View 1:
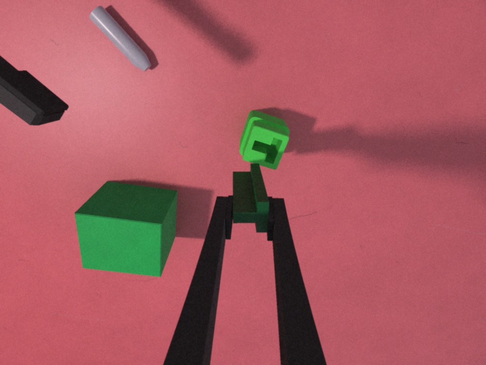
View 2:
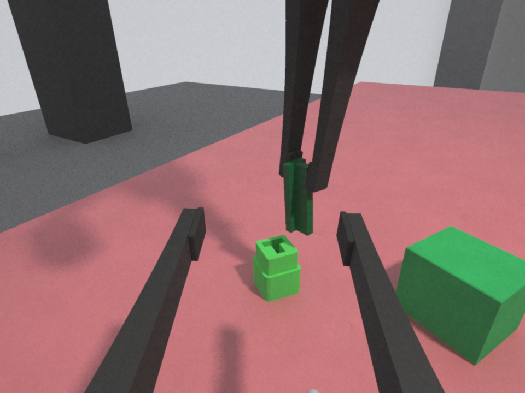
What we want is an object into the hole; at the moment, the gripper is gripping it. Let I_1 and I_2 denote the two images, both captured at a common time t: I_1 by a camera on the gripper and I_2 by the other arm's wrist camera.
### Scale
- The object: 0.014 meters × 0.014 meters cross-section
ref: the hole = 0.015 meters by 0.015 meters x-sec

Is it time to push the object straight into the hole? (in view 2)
No. Swing the object's back end 3 degrees right, pivoting on its tip. Roll it 17 degrees clockwise, as seen from its back end. Move the object 15.7 mm left. Then push it straight in.
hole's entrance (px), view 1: (265, 148)
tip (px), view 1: (245, 175)
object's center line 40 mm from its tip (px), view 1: (250, 212)
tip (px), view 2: (301, 230)
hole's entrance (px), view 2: (276, 246)
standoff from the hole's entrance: 13.1 mm
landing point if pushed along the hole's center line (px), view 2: (301, 247)
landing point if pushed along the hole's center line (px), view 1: (245, 166)
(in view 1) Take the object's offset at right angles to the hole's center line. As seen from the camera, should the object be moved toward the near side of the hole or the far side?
near
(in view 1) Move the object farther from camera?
No
